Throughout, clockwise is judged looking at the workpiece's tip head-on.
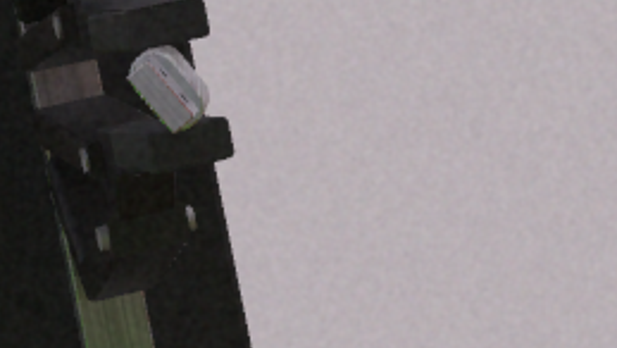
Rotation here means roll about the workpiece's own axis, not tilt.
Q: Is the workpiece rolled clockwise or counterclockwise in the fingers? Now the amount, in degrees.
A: counterclockwise, 29 degrees
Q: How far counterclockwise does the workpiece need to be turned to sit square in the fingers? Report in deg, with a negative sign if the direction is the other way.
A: -29
